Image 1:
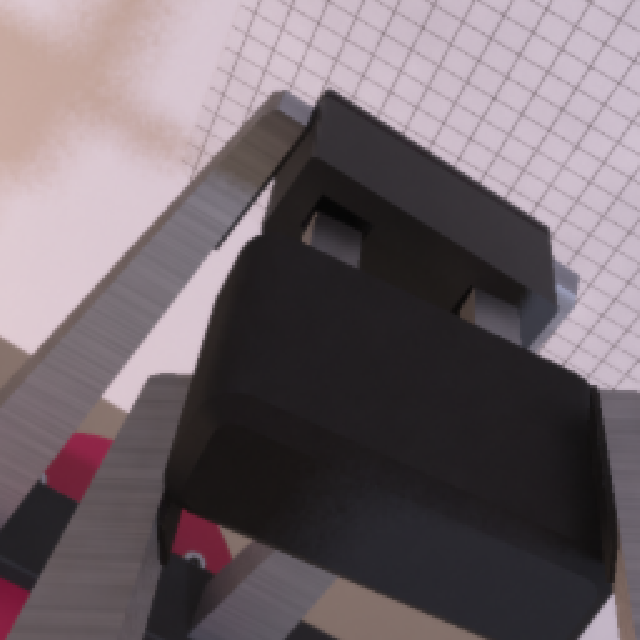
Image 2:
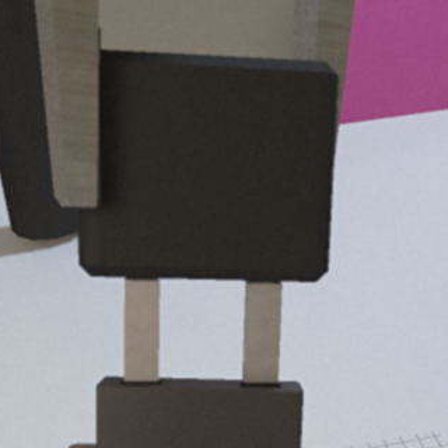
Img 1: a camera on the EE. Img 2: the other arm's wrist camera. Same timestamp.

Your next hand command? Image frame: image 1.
Roll the held power adapter 6 degrees clockwise, as seen from its rear end. Then guide it straight in.

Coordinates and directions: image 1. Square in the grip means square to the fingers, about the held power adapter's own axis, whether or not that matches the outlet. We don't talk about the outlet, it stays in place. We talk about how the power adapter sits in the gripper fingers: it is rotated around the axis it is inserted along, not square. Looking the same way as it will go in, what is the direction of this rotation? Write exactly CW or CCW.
CW

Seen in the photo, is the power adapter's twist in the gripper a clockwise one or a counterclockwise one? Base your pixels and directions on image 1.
It's a clockwise twist.
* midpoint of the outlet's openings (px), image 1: [411, 271]
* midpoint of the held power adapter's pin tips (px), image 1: [412, 271]
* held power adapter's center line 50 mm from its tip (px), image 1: [395, 508]
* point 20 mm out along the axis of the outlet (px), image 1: [405, 351]
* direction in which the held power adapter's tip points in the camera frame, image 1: [0.02, -0.49, 0.87]
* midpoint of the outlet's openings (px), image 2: [200, 383]
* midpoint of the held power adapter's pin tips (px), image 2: [201, 382]
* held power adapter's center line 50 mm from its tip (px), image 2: [207, 97]
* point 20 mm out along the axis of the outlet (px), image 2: [203, 273]
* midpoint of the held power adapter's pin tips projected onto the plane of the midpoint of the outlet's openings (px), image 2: [201, 383]
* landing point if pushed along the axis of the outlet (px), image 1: [412, 270]
